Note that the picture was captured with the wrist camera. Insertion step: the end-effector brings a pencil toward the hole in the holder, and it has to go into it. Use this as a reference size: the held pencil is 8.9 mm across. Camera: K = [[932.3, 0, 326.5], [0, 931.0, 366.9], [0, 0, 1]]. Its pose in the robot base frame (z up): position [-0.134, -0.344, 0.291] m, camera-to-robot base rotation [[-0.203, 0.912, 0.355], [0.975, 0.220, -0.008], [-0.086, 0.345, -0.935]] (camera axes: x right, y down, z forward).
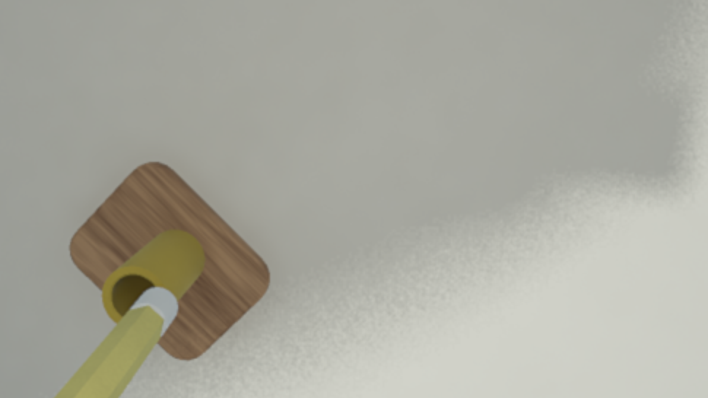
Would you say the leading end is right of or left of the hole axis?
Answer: Right

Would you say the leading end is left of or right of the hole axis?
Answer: Right

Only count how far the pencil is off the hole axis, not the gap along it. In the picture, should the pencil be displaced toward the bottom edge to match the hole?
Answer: No

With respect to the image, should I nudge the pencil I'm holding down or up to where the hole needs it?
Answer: up

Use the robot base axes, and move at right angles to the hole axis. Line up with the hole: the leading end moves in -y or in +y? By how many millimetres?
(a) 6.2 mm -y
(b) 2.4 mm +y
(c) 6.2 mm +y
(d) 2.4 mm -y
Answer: a

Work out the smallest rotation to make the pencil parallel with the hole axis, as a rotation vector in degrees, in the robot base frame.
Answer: [2, 0, 0]

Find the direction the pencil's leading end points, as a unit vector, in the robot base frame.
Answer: [0.00, -0.03, -1.00]

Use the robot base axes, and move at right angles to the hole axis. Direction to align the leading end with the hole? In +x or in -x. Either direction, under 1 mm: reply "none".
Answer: none

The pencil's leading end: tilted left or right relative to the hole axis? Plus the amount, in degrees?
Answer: 2° left

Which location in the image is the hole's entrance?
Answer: (134, 299)

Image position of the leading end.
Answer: (159, 304)

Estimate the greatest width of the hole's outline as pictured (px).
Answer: 50

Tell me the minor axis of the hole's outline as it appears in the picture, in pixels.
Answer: 45

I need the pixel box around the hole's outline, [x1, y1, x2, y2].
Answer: [110, 275, 158, 322]

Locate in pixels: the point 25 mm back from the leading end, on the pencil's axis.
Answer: (132, 339)

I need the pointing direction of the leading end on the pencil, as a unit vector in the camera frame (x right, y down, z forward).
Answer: [0.05, -0.35, 0.94]

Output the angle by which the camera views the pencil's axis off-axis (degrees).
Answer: 21

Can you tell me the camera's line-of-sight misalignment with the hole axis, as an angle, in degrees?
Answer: 23

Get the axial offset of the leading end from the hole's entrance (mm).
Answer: 1.4

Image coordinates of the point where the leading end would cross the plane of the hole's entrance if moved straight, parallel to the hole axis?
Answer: (161, 303)
